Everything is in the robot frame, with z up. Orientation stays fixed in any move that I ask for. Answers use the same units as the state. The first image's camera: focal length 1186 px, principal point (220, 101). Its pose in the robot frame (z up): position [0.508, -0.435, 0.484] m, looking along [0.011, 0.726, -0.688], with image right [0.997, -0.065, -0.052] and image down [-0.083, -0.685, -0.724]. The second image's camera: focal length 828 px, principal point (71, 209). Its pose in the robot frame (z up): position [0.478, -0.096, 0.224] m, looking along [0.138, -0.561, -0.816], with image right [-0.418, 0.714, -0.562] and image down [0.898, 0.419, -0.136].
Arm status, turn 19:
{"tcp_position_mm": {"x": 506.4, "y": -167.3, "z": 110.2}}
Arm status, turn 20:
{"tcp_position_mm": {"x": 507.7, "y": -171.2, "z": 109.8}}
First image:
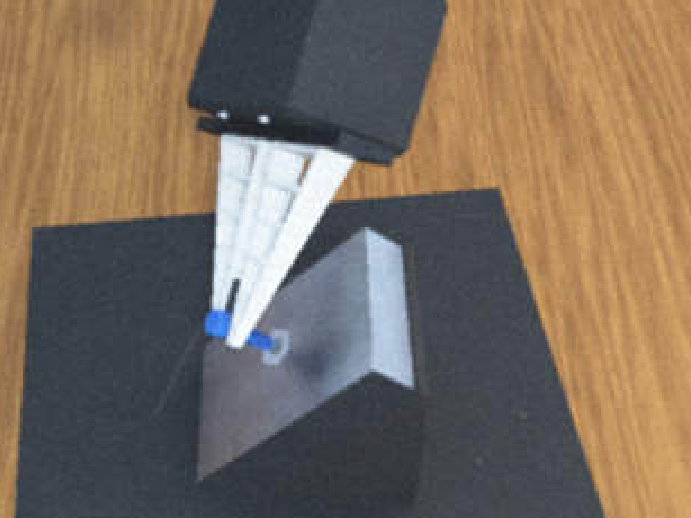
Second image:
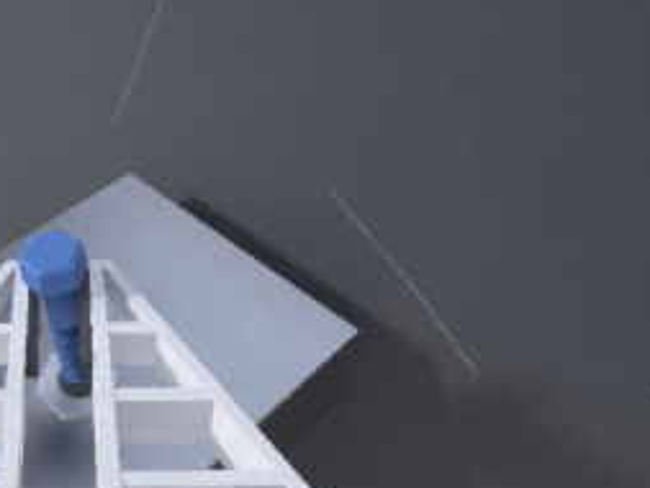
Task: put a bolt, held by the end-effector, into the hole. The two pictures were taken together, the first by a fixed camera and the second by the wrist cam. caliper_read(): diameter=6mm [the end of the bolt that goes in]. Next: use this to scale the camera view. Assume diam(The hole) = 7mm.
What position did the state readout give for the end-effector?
{"x": 507.7, "y": -171.2, "z": 109.8}
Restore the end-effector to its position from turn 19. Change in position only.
{"x": -1.3, "y": 3.9, "z": 0.4}
